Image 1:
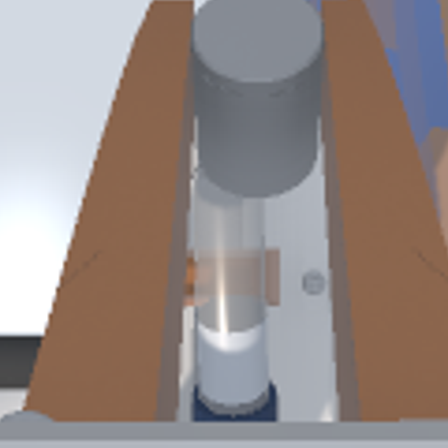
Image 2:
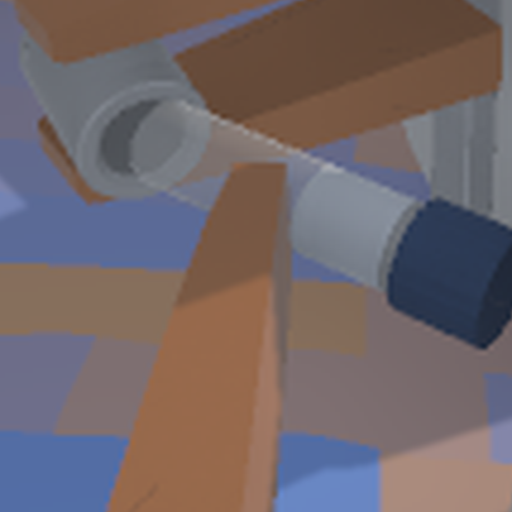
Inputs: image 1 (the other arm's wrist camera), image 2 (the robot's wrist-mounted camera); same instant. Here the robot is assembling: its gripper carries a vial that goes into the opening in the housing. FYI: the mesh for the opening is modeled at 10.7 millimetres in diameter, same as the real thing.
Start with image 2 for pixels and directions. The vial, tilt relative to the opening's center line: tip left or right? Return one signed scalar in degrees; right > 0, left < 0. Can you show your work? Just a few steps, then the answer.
Tip at [156, 138]
30 mm back along its center line: [377, 236]
If it were straight, that would be at [264, 304]
The difference has a component of 135.3 px right
At about 9.8 px/mm, that's 135.3 / 9.8 = 13.8 mm
Its rear end leans asin(13.8 / 30) = 27° that way, so its tip points left
Answer: -27

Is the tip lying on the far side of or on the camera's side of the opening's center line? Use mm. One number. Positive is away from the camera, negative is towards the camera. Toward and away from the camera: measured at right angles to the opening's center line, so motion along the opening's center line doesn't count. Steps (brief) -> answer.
Image 2: tip at [156, 138], opening at [146, 143]
Image 1: tip at [226, 169], opening at [257, 148]
Let g be the gap along the axis, d the offset away from image 2's camera, and s the offset to the right in image 2
s ≈ 1.2 mm
In image 2 it looks 0.2 mm out along the axis: 0.66 g + 0.75 d = 0.2
In image 1 it looks -4.4 mm across the axis (right is positive): 0.94 d - 0.33 s = -4.4
Solving: g = 5.1 mm, d = -4.3 mm
Answer: -4.3

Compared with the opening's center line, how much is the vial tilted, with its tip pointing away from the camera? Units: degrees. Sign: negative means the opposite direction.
-12
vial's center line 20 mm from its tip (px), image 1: [231, 299]
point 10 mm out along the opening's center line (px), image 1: [257, 191]
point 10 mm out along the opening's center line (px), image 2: [177, 191]
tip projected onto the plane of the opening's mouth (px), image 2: [140, 114]
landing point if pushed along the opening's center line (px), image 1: [226, 147]

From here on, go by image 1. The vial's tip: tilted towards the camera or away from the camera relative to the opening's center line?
away

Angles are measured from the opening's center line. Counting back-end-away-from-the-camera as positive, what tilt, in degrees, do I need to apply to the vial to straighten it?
30 degrees
